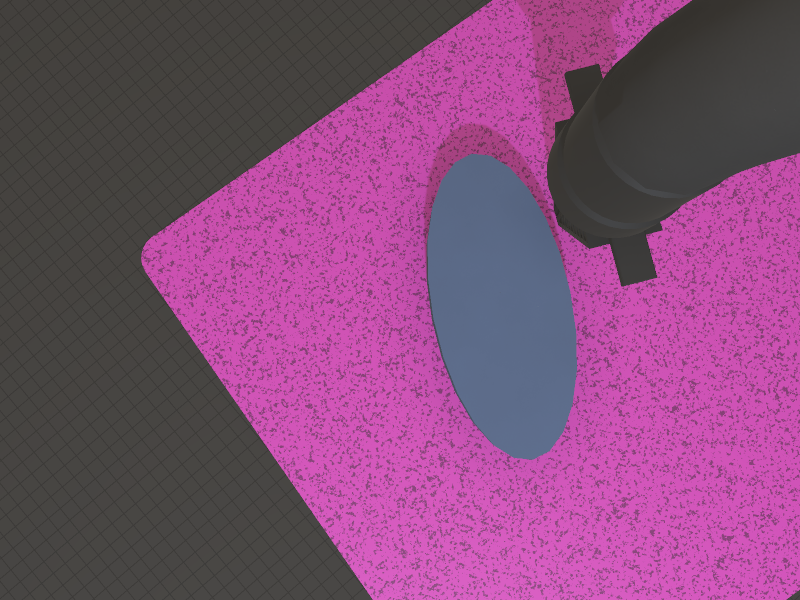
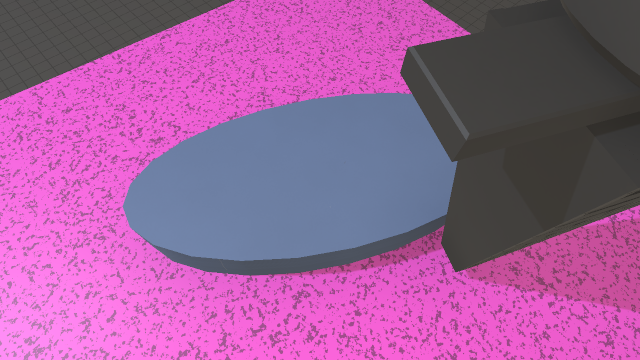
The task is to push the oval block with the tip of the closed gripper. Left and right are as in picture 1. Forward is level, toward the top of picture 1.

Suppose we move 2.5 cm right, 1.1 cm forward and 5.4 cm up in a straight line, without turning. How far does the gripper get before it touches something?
All the way
